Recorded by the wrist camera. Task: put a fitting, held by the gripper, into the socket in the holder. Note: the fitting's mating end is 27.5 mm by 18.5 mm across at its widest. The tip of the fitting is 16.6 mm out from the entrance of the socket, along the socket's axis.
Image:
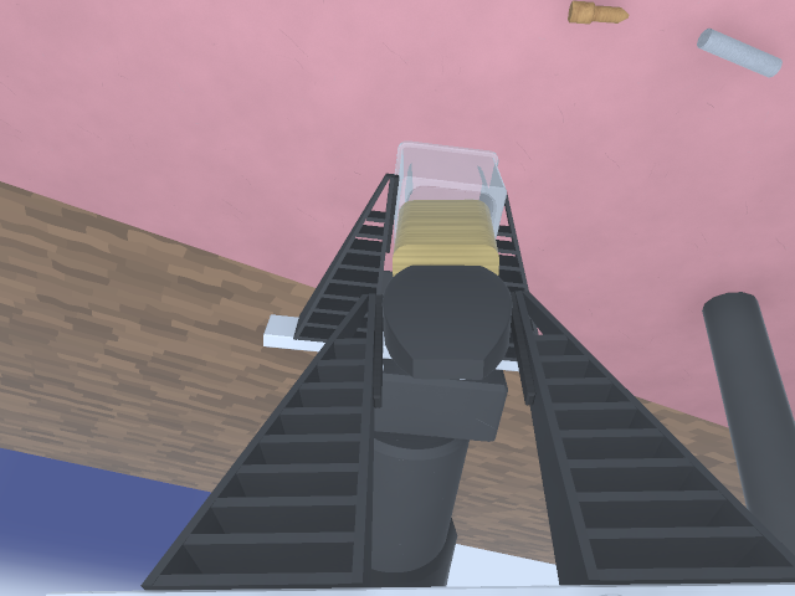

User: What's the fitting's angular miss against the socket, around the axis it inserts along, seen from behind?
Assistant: 9 degrees counterclockwise
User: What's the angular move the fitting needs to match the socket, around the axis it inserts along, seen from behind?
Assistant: 9 degrees clockwise
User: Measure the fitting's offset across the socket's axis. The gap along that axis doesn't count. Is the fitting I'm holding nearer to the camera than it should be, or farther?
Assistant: It's nearer than it should be.
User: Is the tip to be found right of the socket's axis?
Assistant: no
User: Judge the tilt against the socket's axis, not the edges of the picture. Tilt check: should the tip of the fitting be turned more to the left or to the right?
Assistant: left
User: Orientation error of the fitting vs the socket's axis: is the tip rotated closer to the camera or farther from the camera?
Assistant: farther
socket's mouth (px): (449, 218)
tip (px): (443, 226)
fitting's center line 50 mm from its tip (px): (446, 313)
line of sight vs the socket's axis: 25°
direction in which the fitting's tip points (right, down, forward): [0.06, -0.51, 0.86]
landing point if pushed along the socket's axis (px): (440, 204)
